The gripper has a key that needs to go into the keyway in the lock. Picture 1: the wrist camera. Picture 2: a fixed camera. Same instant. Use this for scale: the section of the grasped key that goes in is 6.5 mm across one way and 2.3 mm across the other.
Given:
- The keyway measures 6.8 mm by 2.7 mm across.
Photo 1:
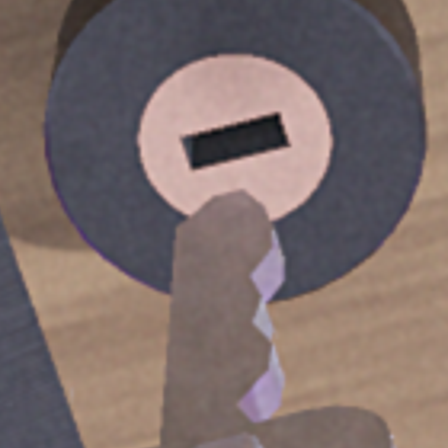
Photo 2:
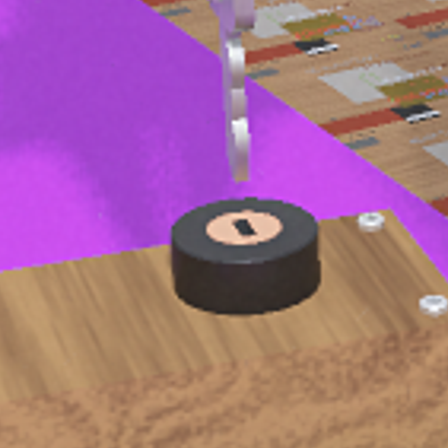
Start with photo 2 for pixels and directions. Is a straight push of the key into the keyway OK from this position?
Yes. It's lined up and straight, so slide it straight in.
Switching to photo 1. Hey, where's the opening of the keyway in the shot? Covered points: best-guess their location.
[235, 141]
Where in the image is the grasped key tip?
[232, 208]
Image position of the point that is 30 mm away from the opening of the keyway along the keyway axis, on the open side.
[225, 384]
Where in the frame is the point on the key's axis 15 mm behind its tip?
[228, 331]
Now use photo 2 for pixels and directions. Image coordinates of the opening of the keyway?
[244, 228]
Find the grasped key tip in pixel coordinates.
[240, 179]
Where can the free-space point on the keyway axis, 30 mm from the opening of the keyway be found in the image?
[234, 61]
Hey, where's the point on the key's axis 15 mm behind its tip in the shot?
[235, 95]
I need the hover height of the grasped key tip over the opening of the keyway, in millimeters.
9 mm
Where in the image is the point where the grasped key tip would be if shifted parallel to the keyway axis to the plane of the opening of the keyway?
[243, 228]
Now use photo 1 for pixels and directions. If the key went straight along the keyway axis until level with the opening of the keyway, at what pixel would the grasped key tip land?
[235, 142]
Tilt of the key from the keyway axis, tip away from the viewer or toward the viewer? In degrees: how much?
0°
